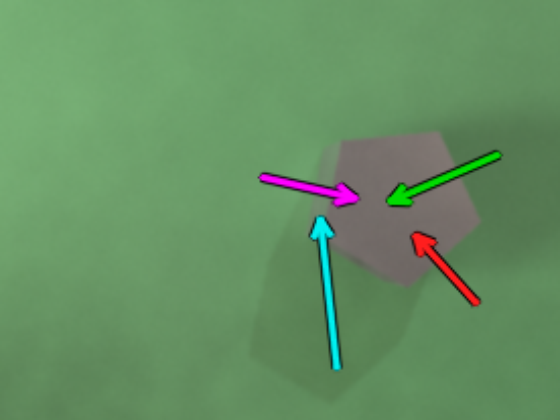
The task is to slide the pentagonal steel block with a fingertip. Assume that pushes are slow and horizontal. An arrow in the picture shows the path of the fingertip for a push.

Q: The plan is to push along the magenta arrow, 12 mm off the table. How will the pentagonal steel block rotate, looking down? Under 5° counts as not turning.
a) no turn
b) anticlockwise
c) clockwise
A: a
